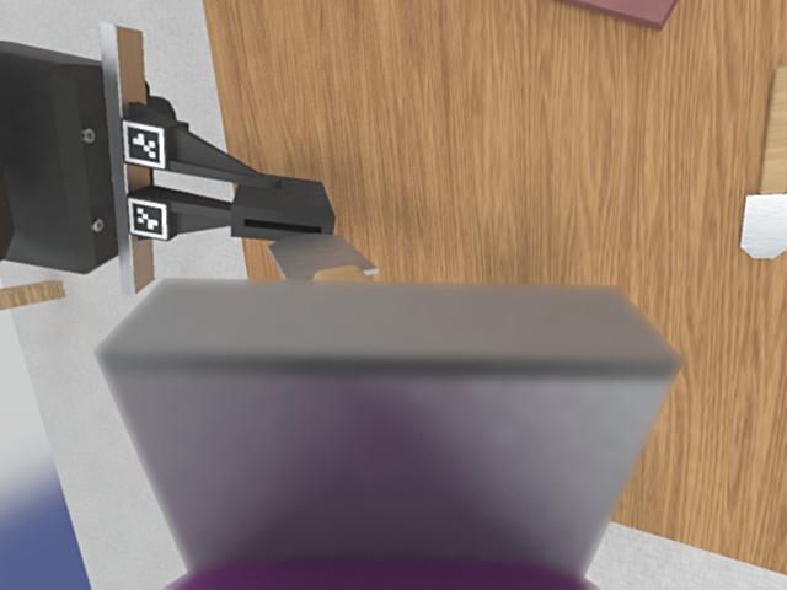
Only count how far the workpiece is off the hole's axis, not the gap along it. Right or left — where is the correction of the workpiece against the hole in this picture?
Left
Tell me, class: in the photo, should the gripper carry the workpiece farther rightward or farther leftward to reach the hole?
It should carry it farther leftward.
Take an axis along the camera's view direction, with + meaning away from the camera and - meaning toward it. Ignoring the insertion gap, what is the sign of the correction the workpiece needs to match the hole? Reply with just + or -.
-
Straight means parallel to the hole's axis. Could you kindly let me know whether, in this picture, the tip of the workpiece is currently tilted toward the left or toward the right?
The tip is tilted toward the left.
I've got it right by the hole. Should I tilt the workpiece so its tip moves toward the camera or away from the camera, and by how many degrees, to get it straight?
Tip toward the camera, 3°
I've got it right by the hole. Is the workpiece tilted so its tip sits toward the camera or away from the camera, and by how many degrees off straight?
Tip away from the camera, 3°
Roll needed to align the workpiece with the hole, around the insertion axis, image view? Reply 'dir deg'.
cw 11
